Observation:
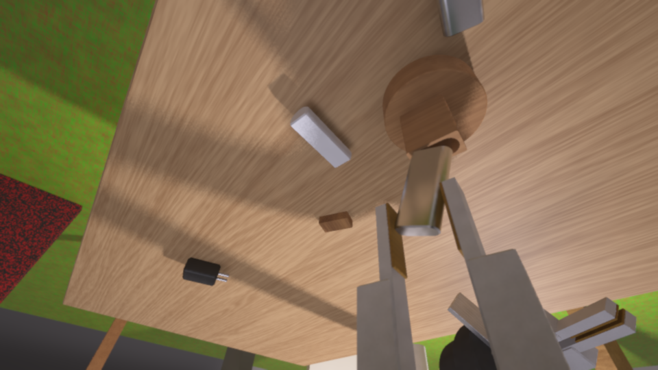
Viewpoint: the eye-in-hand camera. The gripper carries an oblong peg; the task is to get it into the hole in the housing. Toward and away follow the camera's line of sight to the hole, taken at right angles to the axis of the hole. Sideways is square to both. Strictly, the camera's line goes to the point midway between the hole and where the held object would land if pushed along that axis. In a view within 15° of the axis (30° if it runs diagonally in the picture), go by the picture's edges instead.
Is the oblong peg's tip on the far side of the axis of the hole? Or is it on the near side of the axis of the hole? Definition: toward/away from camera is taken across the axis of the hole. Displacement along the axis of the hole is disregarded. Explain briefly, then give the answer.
Leading end at (431, 153), hole at (436, 152)
Gap along the axis ≈ 3.8 mm
Pushed straight in, it lands at (430, 149)
Its miss has a component of 4.5 px to the near side
Scale that way ≈ 1.28 px/mm
Offset = 4.5 / 1.28 = 3.5 mm
Answer: near side
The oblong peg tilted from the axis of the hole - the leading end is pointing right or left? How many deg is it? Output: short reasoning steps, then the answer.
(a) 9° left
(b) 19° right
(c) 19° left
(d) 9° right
Leading end at (431, 153)
50 mm back along its center line: (416, 229)
If it were straight, that would be at (451, 224)
The difference has a component of 36.5 px left
At about 2.24 px/mm, that's 36.5 / 2.24 = 16.3 mm
Its back end leans asin(16.3 / 50) = 19° that way, so its leading end points right
Answer: b
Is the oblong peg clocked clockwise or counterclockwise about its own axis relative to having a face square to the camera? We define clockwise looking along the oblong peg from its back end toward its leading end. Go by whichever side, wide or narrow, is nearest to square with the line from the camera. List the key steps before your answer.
Across its leading end, its midline runs from (414, 156) to (450, 149)
Square to the camera, that would run from (412, 150) to (451, 156)
So it's rolled about 29° counterclockwise
Answer: counterclockwise
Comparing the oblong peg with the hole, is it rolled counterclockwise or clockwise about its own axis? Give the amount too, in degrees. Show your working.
Across its leading end, its midline runs from (414, 156) to (450, 149)
Matched to the hole, that would run from (414, 156) to (450, 149)
So it's rolled about 0°
Answer: 0°
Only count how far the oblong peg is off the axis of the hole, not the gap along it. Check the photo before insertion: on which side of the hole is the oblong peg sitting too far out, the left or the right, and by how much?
The left, 2.7 mm
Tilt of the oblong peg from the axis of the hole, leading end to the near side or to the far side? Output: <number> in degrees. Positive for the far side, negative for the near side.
-4
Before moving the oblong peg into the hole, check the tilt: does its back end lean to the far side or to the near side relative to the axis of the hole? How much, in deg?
far side, 4°
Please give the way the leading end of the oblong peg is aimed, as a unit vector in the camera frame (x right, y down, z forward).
[0.33, -0.80, 0.50]
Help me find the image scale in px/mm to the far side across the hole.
1.3
